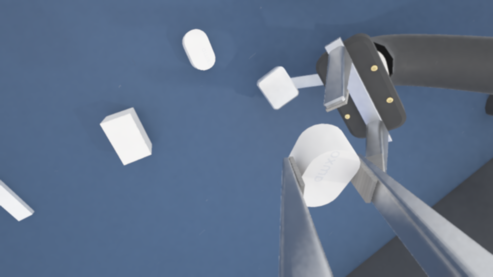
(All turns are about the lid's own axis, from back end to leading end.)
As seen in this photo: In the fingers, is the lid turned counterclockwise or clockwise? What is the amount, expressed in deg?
17° clockwise

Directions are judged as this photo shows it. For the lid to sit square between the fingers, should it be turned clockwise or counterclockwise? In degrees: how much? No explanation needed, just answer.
17° counterclockwise

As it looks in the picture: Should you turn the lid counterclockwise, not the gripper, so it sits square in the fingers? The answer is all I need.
Yes
